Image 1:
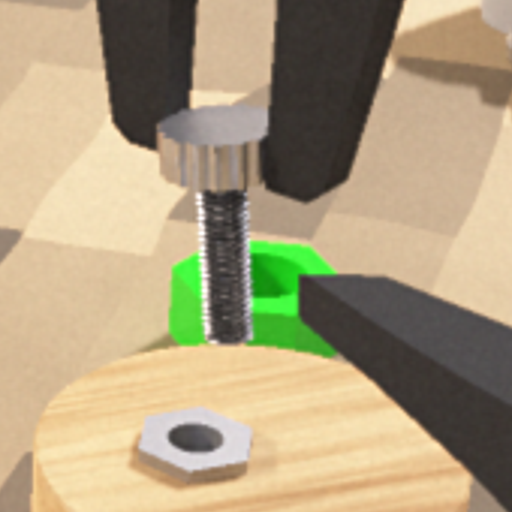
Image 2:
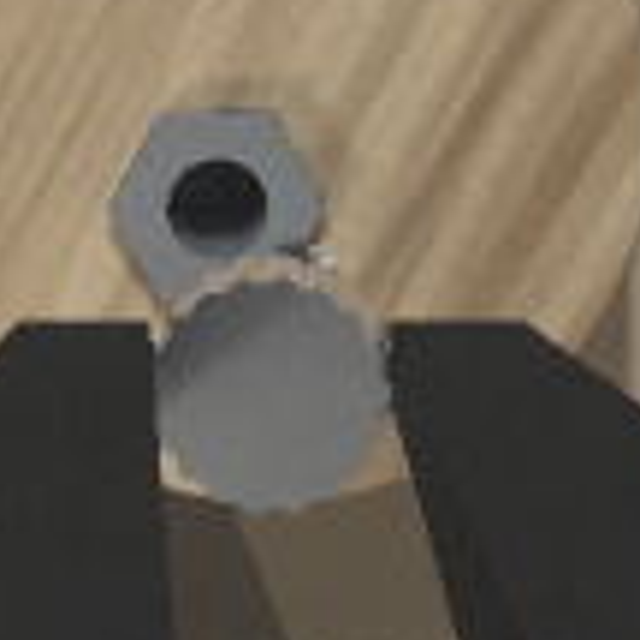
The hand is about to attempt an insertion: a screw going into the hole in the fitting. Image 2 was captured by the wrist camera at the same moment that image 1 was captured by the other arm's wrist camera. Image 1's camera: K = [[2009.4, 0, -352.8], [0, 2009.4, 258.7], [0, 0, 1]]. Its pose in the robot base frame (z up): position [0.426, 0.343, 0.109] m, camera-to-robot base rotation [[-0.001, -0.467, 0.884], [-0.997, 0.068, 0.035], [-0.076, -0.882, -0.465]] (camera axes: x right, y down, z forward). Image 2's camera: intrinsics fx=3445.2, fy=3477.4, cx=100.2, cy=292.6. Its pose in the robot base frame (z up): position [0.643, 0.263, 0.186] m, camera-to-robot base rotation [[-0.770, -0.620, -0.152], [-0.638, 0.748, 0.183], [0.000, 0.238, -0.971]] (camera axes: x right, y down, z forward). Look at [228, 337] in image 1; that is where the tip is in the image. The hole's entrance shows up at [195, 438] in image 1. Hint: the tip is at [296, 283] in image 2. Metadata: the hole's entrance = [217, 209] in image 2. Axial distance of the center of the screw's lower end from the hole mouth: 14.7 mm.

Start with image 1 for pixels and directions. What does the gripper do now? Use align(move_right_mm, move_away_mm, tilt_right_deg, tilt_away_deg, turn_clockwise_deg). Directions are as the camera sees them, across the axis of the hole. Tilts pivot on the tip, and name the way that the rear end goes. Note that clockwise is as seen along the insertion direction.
align(-2.7, 3.0, 5, -4, 0)
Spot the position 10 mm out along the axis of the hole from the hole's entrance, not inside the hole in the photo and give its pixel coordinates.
[200, 358]
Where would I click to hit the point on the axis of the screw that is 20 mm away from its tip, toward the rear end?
[220, 156]
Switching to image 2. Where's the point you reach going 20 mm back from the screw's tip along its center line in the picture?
[273, 378]
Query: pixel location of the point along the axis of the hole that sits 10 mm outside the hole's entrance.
[223, 247]
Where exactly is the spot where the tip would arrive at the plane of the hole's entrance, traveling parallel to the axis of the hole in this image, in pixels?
[283, 225]
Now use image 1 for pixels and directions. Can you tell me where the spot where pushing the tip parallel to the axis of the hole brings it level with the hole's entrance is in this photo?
[220, 455]
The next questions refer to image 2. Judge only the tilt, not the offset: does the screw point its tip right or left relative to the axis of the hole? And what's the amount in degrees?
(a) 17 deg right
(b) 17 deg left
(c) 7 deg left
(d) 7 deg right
d
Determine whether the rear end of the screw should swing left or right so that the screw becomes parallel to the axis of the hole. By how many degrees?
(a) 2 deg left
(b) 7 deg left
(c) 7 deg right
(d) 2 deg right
c
